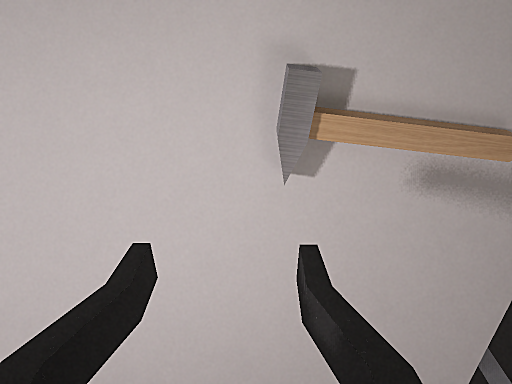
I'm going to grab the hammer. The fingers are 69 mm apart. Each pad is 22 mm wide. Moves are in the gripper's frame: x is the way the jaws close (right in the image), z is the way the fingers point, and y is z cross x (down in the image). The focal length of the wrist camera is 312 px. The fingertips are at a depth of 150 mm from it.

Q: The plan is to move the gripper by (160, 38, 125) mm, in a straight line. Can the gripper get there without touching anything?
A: Yes
